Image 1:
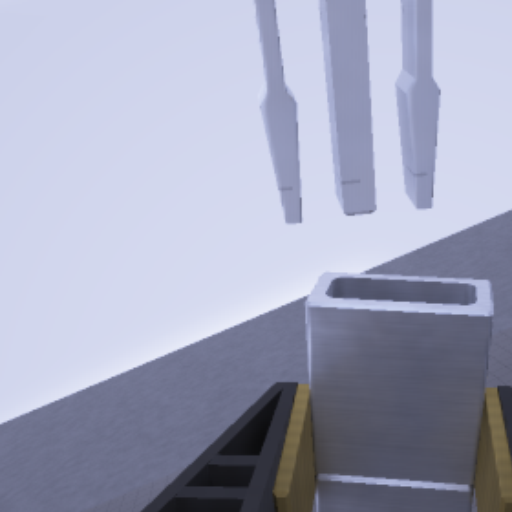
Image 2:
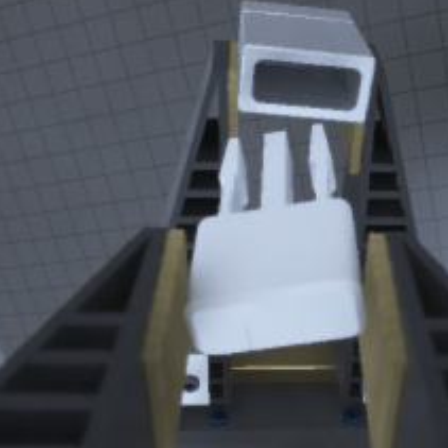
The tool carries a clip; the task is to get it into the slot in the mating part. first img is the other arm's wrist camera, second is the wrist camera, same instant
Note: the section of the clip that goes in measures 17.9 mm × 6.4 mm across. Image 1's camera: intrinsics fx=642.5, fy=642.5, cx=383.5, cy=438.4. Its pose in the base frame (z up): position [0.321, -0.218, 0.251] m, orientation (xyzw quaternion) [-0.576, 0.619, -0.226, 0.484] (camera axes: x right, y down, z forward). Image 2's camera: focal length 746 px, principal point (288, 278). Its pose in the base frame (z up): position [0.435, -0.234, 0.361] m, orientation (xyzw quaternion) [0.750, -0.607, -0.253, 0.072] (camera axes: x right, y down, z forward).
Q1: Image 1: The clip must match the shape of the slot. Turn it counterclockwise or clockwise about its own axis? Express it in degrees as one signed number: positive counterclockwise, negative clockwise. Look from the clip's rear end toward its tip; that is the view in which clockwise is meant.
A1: -17
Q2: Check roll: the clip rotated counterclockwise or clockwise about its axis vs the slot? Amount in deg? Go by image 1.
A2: counterclockwise, 17 degrees
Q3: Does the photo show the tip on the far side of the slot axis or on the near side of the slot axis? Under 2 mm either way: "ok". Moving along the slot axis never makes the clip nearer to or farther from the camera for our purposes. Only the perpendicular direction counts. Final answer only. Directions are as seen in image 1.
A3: near side
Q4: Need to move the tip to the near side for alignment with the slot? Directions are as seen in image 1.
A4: no
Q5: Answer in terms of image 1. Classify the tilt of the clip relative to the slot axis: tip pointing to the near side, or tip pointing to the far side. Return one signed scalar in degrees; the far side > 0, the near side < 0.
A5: 6
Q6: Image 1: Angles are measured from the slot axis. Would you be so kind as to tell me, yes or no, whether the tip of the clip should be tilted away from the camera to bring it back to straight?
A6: No
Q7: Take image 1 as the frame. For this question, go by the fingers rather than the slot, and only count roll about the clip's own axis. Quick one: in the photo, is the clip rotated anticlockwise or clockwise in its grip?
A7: It's rotated anticlockwise in its grip.
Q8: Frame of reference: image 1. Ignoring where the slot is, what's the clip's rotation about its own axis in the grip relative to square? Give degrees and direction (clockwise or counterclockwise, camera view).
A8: 11° counterclockwise
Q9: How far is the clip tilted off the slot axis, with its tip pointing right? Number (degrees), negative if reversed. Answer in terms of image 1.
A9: 3
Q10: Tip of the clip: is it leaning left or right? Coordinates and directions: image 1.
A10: Right.
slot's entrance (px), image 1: (402, 290)
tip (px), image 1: (355, 206)
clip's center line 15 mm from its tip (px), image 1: (344, 51)
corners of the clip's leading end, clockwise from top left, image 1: (282, 204), (419, 190), (432, 208), (285, 224)
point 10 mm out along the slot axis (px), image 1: (404, 212)
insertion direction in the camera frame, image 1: [-0.01, 0.84, 0.55]
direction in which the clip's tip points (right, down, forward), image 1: [0.04, 0.78, 0.63]
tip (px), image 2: (278, 147)
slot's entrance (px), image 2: (306, 85)
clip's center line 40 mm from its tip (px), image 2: (276, 295)
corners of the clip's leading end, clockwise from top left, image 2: (228, 138), (322, 123), (327, 156), (236, 171)
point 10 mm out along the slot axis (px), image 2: (311, 104)
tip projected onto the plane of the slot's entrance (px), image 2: (275, 122)
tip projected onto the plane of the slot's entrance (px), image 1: (356, 309)
